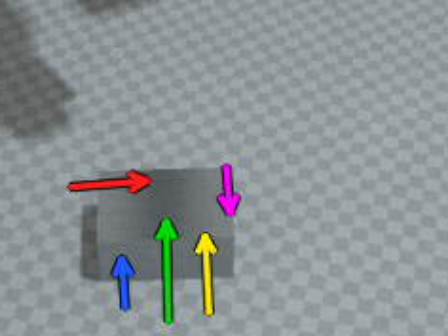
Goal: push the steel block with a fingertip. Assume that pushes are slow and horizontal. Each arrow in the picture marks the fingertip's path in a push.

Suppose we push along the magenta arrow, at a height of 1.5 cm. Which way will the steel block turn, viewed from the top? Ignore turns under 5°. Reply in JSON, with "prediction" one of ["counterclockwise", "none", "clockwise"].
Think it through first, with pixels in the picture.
The push goes from [226, 167] to [229, 212].
In the picture, it goes mostly down.
The center of mass is at [165, 224]. Projected to the push's height, it's at [166, 229].
The push's line passes right of the center of mass.
Pushing down, right of the center of mass, turns it clockwise.
Answer: {"prediction": "clockwise"}
